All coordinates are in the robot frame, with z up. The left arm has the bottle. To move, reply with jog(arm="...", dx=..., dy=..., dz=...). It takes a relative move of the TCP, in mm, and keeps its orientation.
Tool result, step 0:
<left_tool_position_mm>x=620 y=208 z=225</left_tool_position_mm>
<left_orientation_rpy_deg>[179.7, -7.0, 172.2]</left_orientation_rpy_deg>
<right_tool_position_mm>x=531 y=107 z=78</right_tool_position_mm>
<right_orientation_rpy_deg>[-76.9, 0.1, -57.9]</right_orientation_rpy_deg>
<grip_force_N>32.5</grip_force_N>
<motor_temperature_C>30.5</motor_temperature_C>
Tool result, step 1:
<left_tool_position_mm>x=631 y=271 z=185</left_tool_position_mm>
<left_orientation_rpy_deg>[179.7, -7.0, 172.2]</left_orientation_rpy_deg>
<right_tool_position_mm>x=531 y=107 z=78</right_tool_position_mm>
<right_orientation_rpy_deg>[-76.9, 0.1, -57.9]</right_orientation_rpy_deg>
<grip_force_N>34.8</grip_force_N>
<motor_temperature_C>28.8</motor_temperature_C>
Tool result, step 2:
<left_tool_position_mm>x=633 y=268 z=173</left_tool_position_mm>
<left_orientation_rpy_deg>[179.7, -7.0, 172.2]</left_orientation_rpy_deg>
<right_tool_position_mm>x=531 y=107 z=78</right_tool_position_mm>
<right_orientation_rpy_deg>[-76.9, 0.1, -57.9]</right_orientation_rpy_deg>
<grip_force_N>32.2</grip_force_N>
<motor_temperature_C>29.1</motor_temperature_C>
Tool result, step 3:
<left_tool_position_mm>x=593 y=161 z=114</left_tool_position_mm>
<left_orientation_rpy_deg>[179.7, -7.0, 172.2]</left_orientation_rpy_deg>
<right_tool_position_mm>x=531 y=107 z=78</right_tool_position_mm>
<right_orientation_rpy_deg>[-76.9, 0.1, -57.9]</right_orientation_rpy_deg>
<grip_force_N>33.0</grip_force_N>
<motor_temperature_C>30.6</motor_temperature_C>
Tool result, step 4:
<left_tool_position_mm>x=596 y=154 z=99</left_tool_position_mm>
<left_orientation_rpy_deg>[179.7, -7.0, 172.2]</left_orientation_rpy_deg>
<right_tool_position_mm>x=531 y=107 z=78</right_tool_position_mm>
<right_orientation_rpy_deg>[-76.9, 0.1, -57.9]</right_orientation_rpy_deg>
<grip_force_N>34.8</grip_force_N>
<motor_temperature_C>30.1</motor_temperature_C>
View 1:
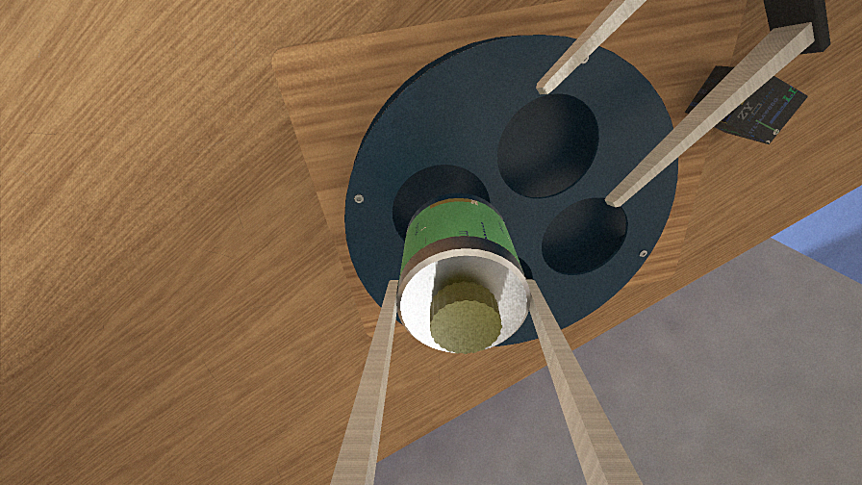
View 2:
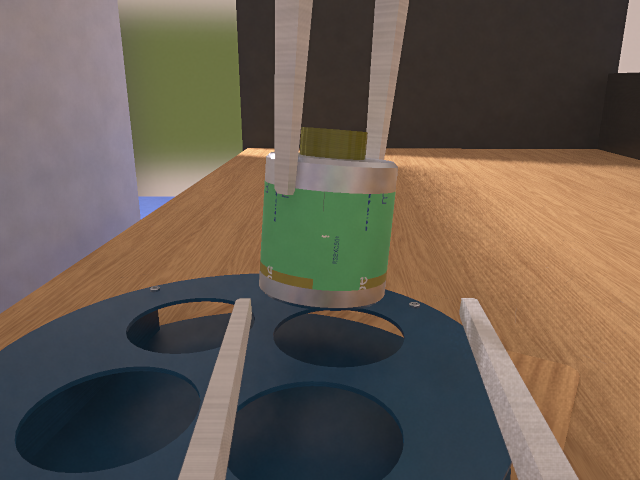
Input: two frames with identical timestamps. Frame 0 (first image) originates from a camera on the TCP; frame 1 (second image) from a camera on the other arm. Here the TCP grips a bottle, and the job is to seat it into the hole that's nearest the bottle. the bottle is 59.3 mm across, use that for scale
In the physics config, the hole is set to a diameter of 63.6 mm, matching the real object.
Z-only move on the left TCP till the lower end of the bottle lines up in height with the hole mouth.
jog(arm="left", dx=0, dy=0, dz=-22)
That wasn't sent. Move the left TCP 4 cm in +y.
jog(arm="left", dx=0, dy=40, dz=0)
